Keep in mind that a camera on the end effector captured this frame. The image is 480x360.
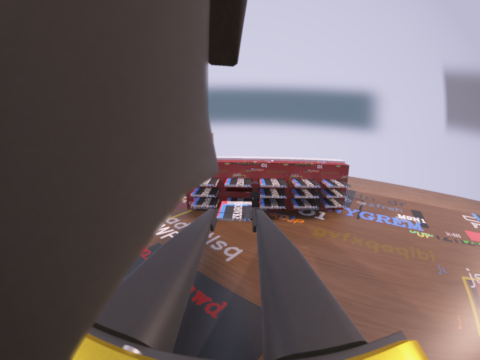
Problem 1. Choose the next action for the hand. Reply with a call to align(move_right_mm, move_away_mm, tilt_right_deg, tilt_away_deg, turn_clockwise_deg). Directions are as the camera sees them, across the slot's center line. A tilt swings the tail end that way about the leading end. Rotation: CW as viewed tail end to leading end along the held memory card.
align(0.4, 0.0, 0, 0, 0)
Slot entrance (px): [239, 190]
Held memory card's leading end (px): [236, 202]
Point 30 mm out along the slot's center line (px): [237, 200]
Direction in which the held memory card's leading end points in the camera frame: [0.04, -0.25, 0.97]
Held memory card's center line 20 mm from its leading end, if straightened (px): [235, 212]
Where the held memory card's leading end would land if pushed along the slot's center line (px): [238, 190]
